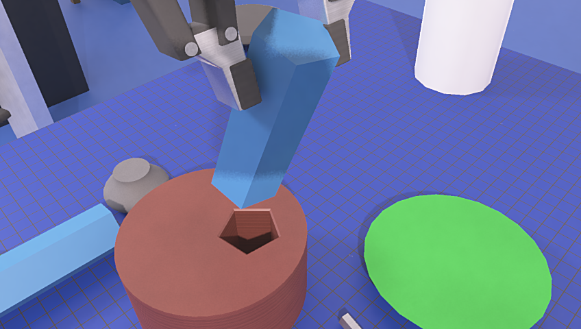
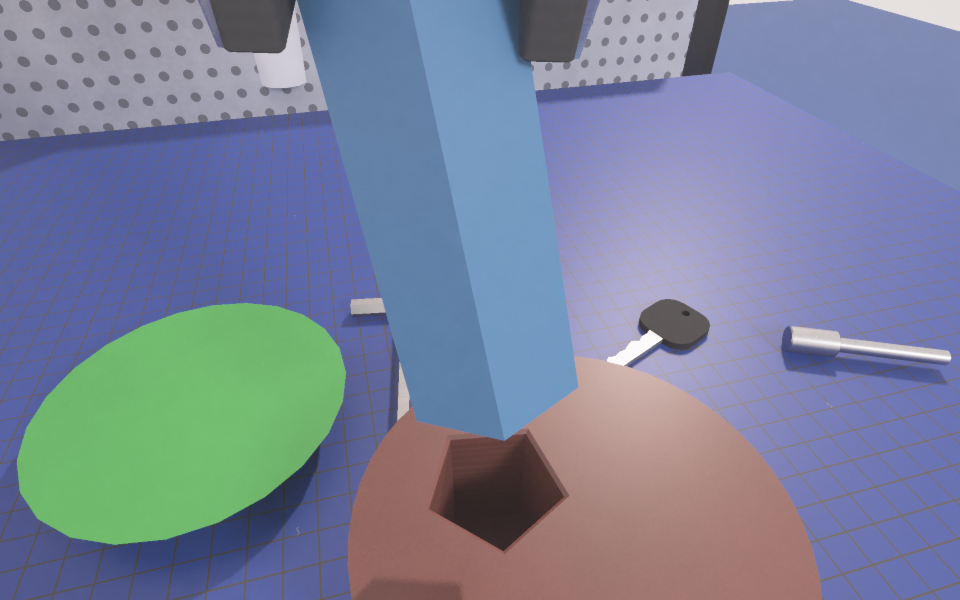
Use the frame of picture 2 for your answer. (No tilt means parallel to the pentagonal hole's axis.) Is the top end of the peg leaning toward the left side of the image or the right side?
Left side

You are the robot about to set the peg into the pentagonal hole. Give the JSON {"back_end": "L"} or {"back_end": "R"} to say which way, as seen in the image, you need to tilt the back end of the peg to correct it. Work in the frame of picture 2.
{"back_end": "R"}

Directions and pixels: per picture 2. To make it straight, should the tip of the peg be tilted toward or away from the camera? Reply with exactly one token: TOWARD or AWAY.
AWAY

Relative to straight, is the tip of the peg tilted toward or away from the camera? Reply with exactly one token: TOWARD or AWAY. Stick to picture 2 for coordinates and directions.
TOWARD

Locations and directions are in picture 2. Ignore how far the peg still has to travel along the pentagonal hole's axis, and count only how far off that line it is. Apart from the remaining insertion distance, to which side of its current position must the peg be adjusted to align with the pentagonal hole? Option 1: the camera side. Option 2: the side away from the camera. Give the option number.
2

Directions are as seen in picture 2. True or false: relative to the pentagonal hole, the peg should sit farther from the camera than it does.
True
